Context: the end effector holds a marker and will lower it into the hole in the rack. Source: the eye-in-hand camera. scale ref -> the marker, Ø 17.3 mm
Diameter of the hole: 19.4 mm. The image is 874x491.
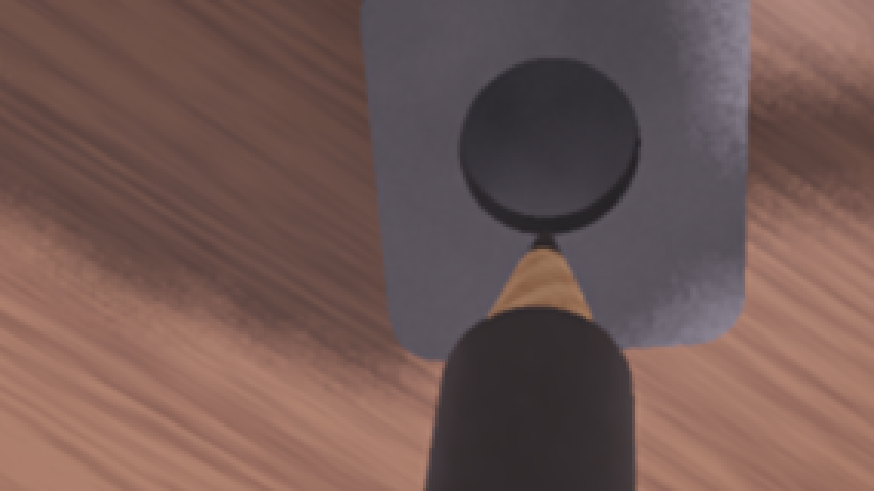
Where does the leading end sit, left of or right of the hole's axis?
left
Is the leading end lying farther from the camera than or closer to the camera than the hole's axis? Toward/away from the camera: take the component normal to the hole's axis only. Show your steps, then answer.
Leading end at (545, 238), hole at (549, 149)
Gap along the axis ≈ 11.9 mm
Pushed straight in, it lands at (542, 196)
Its miss has a component of 47.1 px farther from the camera
Scale that way ≈ 9.02 px/mm
Offset = 47.1 / 9.02 = 5.2 mm
=> farther
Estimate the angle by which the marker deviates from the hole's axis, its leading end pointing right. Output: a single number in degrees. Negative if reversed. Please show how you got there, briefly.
Leading end at (545, 238)
50 mm back along its center line: (531, 478)
If it were straight, that would be at (558, 469)
The difference has a component of 28.4 px left
At about 12.2 px/mm, that's 28.4 / 12.2 = 2.3 mm
Its rear end leans asin(2.3 / 50) = 3° that way, so its leading end points right
=> 3
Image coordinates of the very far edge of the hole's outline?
(554, 235)
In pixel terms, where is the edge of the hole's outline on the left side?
(459, 157)
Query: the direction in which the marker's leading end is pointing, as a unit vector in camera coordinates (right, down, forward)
[0.09, -0.59, 0.80]
